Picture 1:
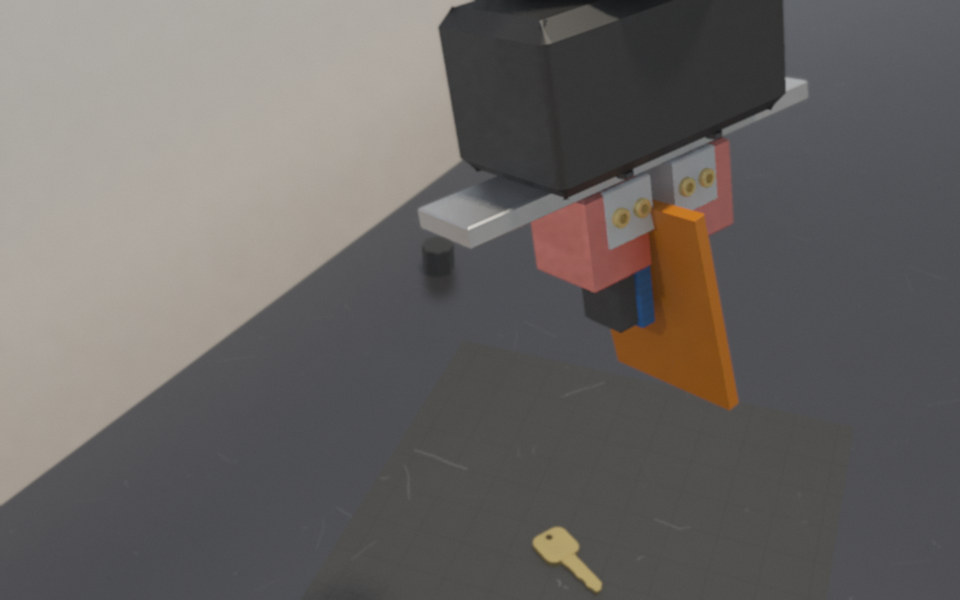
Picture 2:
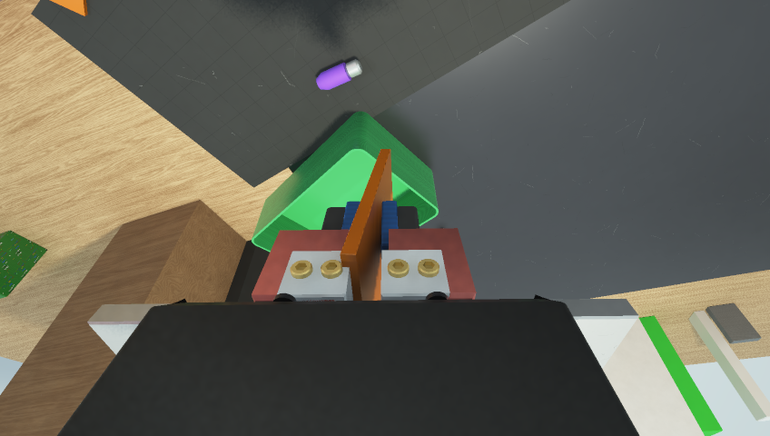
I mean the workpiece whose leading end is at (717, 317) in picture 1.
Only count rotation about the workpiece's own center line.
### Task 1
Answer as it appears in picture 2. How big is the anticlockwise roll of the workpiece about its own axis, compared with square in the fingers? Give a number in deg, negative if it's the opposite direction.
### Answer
-8
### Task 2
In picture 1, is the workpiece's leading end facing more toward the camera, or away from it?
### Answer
Toward
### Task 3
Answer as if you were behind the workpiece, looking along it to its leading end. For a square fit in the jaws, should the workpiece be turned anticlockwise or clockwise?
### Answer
Anticlockwise
